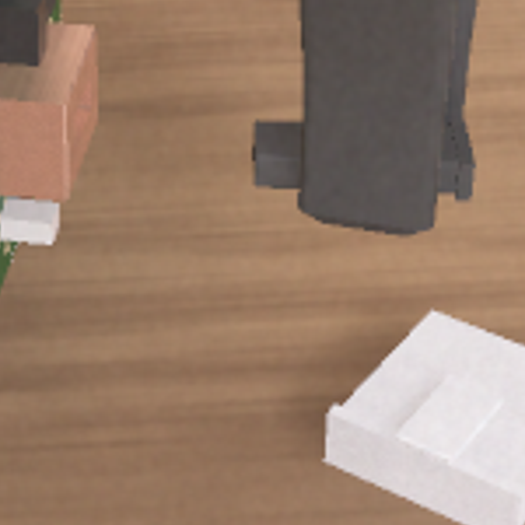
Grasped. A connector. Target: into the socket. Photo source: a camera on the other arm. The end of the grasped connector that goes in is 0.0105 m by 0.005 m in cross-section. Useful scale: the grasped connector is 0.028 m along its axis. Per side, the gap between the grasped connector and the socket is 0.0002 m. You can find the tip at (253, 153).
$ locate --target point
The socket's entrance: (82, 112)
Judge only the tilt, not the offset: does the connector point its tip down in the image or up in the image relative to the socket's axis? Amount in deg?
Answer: 3.5 degrees down

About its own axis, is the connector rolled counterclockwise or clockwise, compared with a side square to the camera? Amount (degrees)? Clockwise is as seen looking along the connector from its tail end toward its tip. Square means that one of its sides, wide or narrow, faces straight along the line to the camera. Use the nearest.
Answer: 29.2 degrees counterclockwise

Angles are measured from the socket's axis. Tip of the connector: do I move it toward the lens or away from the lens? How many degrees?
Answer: Away from the lens, 7.6°

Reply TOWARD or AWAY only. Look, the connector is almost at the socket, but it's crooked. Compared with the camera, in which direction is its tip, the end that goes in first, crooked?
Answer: TOWARD

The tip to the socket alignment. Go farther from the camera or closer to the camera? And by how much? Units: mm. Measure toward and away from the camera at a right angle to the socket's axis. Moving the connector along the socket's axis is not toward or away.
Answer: Unclear from this view: probably between 3.0 mm farther and 15.0 mm farther. A closer look or another angle would help.

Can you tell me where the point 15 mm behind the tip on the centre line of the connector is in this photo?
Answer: (366, 157)

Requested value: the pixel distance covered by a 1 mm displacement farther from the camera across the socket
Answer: 1.3

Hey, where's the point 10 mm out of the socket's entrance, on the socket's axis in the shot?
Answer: (153, 119)

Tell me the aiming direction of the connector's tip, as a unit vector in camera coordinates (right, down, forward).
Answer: [-1.00, -0.04, 0.09]

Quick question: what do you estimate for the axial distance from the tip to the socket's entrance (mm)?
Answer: 24.8

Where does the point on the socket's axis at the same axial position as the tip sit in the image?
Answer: (259, 129)

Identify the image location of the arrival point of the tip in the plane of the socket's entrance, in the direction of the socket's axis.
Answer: (74, 135)

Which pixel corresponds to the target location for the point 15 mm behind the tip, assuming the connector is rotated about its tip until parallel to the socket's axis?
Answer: (366, 164)
